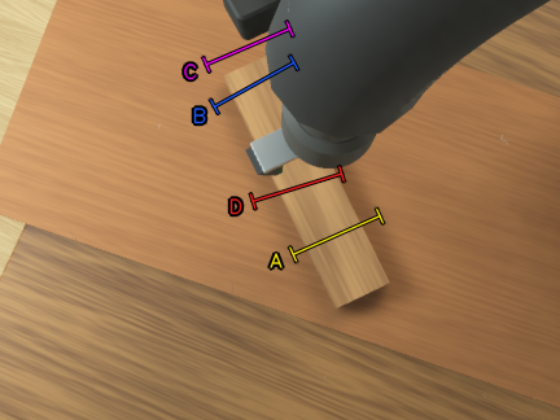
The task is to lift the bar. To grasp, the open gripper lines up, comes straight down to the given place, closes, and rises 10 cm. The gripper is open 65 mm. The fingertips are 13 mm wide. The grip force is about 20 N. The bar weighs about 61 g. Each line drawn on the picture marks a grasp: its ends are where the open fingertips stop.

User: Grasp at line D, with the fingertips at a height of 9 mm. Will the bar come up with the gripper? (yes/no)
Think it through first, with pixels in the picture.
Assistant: Open fingertips: (252, 201) and (341, 173)
Way in: clear.
The fingers overlap it by 4 mm from their tips.
Width at the pads: 41 mm
Once gripped, the pads press on it about 5° from head-on.
Weight: about 61 g
Center of mass: (305, 179), 4 mm horizontally from the middle of where it's gripped
The pads can hold that.
Answer: yes
